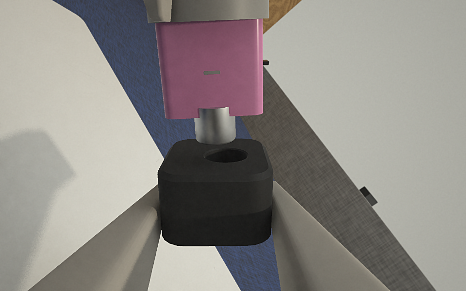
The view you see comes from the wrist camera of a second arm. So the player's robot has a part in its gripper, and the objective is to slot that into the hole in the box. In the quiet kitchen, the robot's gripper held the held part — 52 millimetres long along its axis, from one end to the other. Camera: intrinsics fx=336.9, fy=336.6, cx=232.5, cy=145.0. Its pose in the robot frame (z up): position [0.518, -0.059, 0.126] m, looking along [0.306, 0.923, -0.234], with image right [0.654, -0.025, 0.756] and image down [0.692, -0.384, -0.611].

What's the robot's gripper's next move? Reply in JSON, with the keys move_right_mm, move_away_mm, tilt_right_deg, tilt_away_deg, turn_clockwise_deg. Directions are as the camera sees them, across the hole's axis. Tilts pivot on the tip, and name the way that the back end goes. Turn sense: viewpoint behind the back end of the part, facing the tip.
{"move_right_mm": 3.2, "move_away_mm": 5.5, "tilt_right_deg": 2, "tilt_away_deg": 3, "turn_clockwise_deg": 0}
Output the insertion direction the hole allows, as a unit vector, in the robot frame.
[0.75, -0.09, -0.65]
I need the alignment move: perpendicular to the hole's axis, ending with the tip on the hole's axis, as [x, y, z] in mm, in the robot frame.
[2.4, 5.6, 2.0]
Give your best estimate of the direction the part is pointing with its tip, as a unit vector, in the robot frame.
[0.78, -0.04, -0.63]
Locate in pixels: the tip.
(215, 138)
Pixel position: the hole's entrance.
(225, 154)
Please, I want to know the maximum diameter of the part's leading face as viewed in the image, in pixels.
38 px
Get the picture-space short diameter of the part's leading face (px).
12 px
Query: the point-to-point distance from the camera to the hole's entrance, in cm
11.4 cm
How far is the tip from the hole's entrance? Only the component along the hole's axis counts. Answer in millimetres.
7.4 mm
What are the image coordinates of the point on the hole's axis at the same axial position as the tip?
(225, 133)
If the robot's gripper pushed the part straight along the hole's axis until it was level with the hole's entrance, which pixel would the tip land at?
(216, 160)
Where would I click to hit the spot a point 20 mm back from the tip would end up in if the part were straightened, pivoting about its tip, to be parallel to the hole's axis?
(214, 74)
